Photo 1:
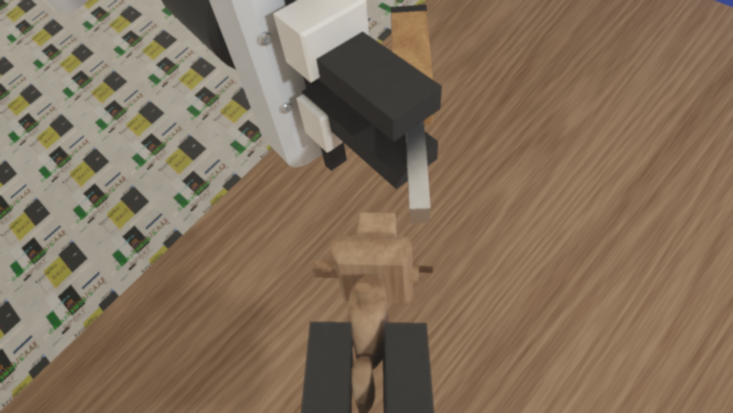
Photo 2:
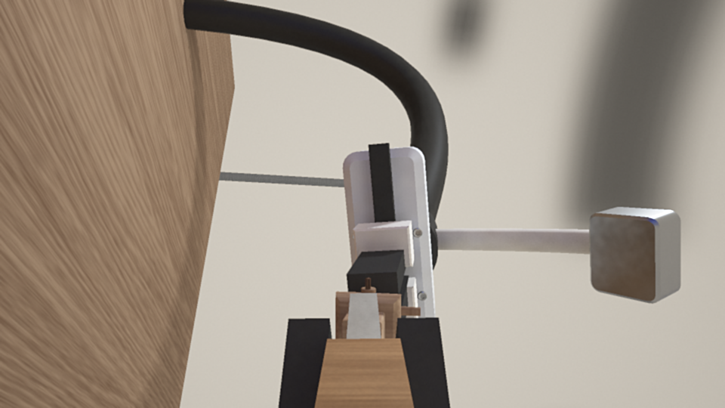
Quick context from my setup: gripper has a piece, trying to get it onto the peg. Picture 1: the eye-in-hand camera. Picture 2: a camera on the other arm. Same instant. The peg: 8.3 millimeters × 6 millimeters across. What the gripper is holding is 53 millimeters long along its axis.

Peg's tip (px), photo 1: (420, 216)
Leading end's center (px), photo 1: (378, 226)
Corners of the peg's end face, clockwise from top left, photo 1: (409, 208), (430, 208), (429, 223), (410, 223)
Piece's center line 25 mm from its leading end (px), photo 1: (371, 299)
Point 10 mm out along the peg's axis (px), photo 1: (421, 245)
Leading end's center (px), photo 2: (361, 337)
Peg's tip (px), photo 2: (363, 302)
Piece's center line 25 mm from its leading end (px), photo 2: (371, 315)
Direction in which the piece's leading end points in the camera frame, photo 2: [-0.14, 0.05, -0.99]
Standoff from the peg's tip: 3 mm
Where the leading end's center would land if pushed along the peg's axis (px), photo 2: (361, 340)
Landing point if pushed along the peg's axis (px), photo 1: (378, 218)
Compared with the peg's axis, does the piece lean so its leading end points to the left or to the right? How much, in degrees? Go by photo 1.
4 degrees right
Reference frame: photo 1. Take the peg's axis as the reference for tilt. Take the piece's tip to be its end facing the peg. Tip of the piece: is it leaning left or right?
Right.
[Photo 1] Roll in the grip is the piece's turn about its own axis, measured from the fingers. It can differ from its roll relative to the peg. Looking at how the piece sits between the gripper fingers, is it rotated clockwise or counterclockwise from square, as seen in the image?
Counterclockwise
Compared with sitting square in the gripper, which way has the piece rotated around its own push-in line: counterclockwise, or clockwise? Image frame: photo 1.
It has rotated counterclockwise, by 5 degrees.
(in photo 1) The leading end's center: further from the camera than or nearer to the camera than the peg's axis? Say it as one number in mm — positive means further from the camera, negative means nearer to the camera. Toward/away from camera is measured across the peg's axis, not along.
1
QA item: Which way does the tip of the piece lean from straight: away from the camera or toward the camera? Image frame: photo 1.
The tip leans 8° away from the camera.
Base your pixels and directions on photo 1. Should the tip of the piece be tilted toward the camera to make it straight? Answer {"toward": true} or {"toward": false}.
{"toward": true}
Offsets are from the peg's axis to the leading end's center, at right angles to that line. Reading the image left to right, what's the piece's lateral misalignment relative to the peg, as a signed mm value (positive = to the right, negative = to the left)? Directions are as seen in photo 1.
-13 mm
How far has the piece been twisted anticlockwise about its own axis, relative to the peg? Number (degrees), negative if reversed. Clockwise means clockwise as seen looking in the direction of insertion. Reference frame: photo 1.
1
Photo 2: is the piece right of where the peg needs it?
no
